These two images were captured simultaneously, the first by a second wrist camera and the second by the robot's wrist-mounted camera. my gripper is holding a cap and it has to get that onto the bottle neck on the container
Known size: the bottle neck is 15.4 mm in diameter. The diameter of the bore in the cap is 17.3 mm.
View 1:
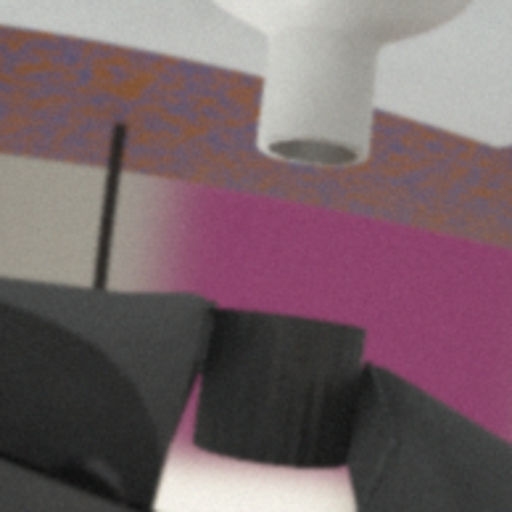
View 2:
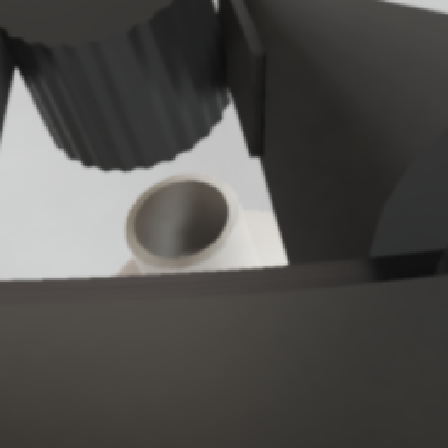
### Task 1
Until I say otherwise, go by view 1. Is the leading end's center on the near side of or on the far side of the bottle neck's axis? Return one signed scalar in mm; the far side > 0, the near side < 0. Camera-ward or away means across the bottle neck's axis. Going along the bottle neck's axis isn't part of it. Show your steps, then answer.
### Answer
View 1: leading end at (288, 318), bottle neck at (312, 152)
View 2: leading end at (138, 95), bottle neck at (181, 218)
Let g be the gap along the axis, d the offset away from view 1's camera, and s the offset to the right in view 1
s ≈ -0.8 mm
In view 1 it looks 22.2 mm out along the axis: 0.97 g + 0.24 d = 22.2
In view 2 it looks 14.2 mm out along the axis: 0.64 g + 0.77 d + 0.06 s = 14.2
Solving: g = 23.0 mm, d = -0.7 mm
=> -0.7

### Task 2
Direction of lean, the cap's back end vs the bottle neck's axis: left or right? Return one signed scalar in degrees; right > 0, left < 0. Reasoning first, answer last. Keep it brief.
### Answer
Leading end at (288, 318)
10 mm back along its center line: (278, 392)
If it were straight, that would be at (280, 392)
The difference has a component of 1.7 px left
At about 7.42 px/mm, that's 1.7 / 7.42 = 0.2 mm
Its back end leans asin(0.2 / 10) = 1° that way, so its leading end points right
=> -1
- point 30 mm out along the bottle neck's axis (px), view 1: (288, 370)
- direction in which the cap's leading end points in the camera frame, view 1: [0.13, -0.99, -0.02]
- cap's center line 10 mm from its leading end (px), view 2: (113, 30)
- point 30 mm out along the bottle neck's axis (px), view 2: (111, 49)
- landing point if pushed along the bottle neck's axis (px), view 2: (188, 219)
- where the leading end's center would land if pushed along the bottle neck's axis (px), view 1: (306, 150)
